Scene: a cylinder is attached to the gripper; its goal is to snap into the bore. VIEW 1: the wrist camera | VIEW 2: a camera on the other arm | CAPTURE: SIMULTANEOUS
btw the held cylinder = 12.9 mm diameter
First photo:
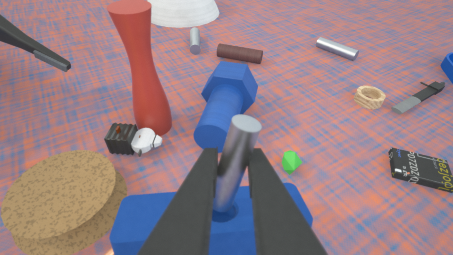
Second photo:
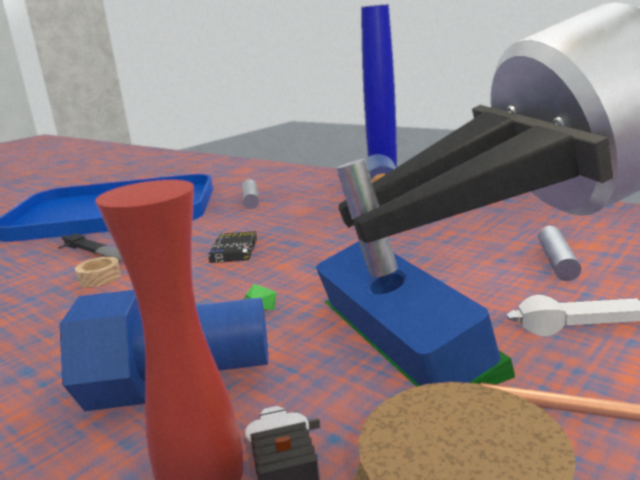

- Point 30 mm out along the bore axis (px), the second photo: (365, 224)
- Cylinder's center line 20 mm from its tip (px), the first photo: (229, 173)
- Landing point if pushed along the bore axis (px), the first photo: (220, 209)
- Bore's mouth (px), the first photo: (221, 209)
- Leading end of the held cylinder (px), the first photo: (220, 201)
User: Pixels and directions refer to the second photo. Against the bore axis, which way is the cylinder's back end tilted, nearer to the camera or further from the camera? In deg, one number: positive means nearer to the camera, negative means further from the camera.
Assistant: -15
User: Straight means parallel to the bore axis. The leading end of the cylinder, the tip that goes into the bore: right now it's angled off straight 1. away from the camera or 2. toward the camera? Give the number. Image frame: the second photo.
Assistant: 2
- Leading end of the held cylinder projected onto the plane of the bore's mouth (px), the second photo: (387, 281)
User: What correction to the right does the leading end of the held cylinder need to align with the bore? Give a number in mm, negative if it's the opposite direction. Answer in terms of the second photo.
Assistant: -0.5
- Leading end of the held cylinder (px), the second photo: (383, 271)
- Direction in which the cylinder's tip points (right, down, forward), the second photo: [0.30, 0.93, 0.19]
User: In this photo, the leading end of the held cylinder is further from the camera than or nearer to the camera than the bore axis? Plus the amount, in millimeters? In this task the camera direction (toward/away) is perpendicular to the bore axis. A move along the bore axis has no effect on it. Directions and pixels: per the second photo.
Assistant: 0.3 mm nearer
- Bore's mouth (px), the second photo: (385, 281)
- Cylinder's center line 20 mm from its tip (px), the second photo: (370, 228)
